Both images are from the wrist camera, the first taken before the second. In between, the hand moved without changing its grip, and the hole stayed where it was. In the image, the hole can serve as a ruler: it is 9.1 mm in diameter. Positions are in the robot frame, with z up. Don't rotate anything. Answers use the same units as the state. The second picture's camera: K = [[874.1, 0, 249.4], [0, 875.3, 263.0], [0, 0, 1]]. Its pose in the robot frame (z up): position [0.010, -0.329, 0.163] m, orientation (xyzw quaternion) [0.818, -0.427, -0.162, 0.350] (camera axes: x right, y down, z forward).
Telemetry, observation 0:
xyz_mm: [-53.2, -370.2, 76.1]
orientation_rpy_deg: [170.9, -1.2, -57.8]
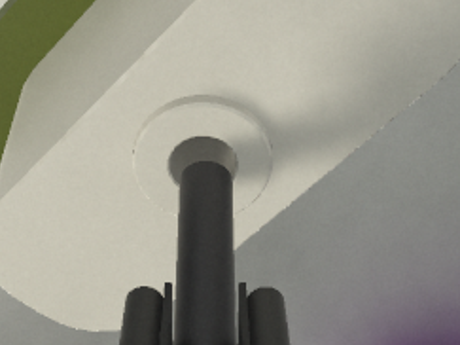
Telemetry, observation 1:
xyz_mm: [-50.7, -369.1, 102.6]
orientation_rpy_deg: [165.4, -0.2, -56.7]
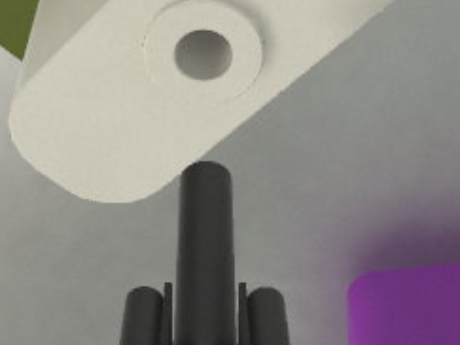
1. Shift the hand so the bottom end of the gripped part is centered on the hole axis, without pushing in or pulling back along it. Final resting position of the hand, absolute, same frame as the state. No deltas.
[-50.7, -368.6, 102.6]
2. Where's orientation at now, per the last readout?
[165.4, -0.2, -56.7]
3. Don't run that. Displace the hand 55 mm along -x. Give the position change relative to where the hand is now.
[-55.0, 0.0, 0.0]
